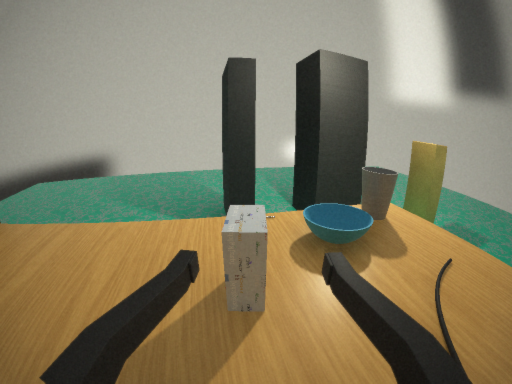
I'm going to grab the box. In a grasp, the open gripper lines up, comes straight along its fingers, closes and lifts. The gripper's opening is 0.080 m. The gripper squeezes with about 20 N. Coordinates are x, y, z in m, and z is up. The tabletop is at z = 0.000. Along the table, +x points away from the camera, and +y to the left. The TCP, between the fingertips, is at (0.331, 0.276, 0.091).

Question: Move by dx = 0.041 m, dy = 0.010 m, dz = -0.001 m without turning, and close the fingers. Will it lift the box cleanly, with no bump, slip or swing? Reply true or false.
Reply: false

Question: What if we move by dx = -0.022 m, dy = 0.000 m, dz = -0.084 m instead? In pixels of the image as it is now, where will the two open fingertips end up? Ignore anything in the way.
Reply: (208, 358) and (310, 360)

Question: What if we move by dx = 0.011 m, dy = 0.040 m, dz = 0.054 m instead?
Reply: (138, 174) and (261, 174)

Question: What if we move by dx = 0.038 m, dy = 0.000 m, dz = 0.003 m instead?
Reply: (208, 230) and (310, 232)

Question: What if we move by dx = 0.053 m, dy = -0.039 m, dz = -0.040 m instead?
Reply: (258, 265) and (341, 263)

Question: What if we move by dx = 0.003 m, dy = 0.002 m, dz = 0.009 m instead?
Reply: (195, 246) and (321, 248)

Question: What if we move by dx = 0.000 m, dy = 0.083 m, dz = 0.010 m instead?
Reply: (94, 237) and (191, 248)

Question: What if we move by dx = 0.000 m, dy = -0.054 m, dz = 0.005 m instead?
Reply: (283, 255) and (394, 249)

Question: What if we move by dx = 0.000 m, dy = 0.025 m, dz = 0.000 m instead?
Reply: (162, 257) and (284, 264)
